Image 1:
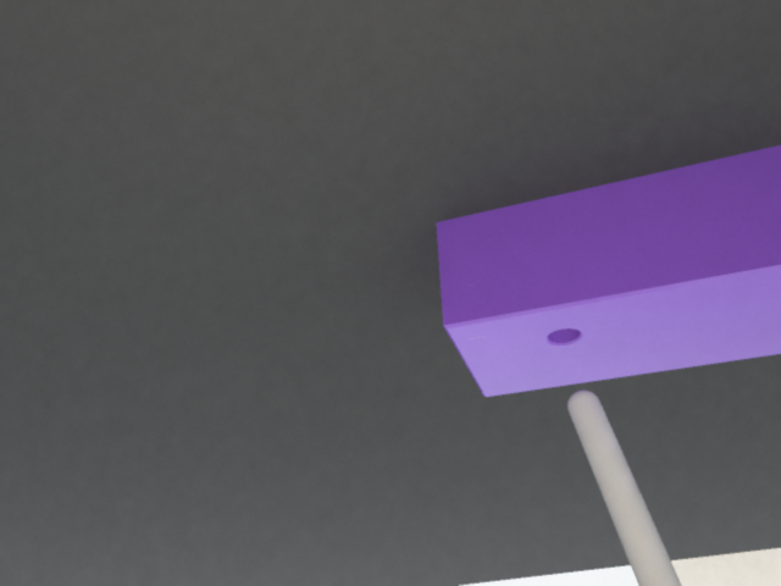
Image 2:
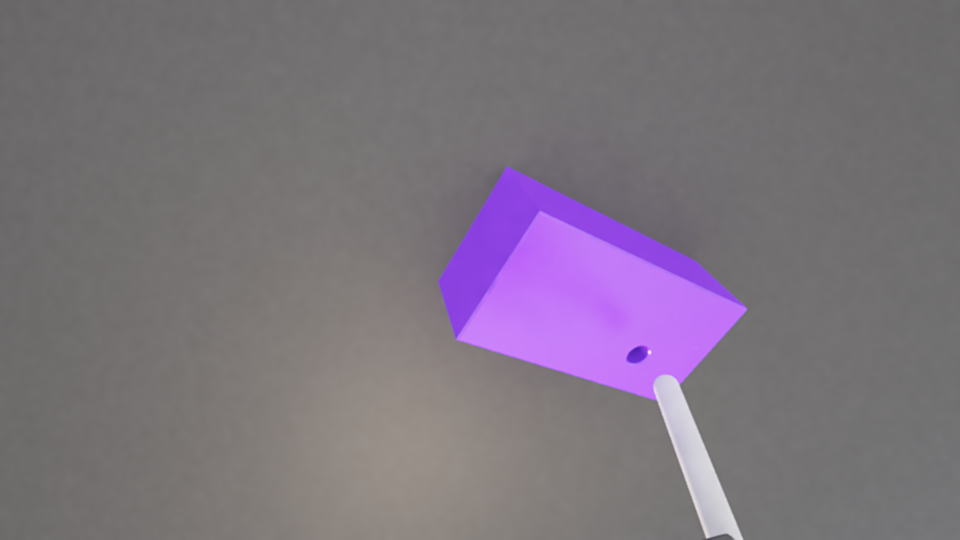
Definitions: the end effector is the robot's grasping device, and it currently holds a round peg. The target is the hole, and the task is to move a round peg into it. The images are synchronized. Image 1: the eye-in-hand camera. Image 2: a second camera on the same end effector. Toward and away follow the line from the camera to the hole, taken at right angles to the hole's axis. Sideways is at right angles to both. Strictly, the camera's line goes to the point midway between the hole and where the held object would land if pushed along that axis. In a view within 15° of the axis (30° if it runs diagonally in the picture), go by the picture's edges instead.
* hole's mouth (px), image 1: [564, 337]
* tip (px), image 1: [578, 393]
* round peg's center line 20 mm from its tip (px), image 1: [616, 482]
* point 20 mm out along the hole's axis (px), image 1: [580, 427]
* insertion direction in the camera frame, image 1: [-0.02, -0.85, 0.53]
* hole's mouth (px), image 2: [638, 355]
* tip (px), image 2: [662, 378]
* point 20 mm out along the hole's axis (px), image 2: [675, 406]
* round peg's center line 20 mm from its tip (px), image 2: [686, 439]
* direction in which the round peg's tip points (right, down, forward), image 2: [0.00, -0.57, 0.82]
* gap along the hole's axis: 12.0 mm
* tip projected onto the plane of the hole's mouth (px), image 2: [641, 349]
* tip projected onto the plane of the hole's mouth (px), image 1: [569, 341]

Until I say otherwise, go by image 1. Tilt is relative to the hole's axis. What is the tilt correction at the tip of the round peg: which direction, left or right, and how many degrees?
Right, 11°

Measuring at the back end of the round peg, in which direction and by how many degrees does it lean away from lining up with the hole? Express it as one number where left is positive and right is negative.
-11°

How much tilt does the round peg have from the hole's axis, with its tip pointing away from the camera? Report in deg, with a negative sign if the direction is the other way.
8

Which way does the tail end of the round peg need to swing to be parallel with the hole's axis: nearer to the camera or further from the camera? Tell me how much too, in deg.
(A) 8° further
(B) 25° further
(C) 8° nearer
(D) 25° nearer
A

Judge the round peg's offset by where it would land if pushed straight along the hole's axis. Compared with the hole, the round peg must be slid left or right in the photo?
Left

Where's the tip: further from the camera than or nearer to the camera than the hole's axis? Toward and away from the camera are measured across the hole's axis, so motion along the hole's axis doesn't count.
further

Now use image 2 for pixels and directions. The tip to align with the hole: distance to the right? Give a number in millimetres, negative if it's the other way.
-1.8

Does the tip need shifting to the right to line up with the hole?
no

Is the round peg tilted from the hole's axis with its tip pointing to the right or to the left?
right

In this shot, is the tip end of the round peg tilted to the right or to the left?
It's tilted to the right.
